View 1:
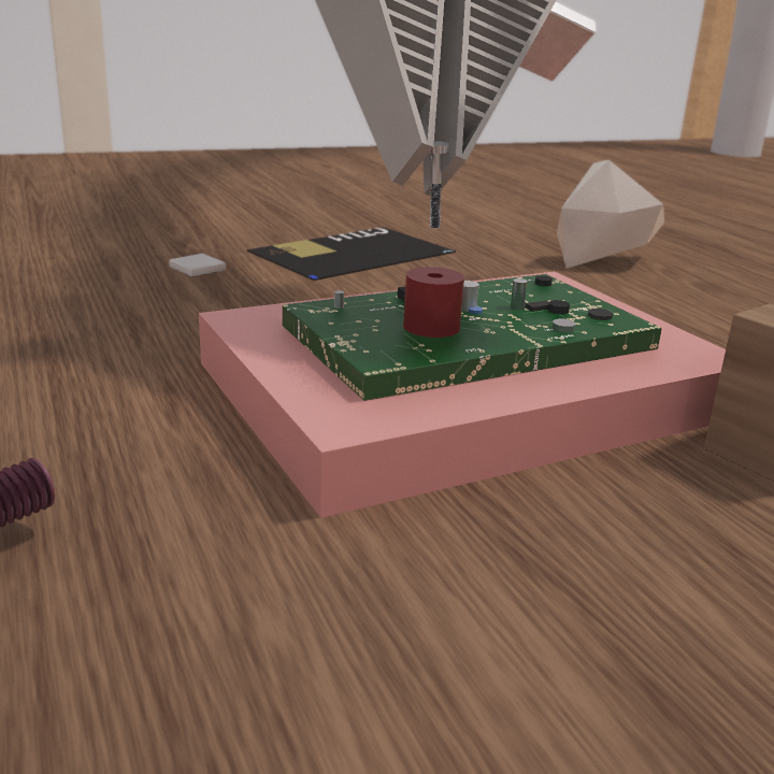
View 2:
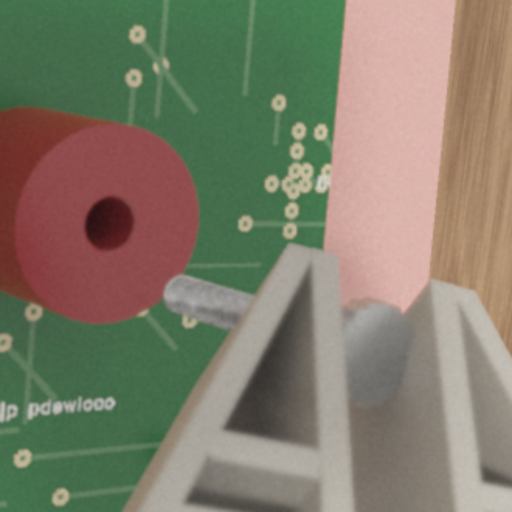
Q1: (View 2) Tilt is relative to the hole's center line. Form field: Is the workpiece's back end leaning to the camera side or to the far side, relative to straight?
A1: The back end leans 3° to the far side.

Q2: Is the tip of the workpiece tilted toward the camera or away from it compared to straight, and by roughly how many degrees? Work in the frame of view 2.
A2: Toward the camera, 3°

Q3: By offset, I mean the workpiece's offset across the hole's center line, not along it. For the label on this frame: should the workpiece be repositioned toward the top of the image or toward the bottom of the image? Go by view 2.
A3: Top

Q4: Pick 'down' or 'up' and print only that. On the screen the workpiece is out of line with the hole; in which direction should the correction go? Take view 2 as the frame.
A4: up
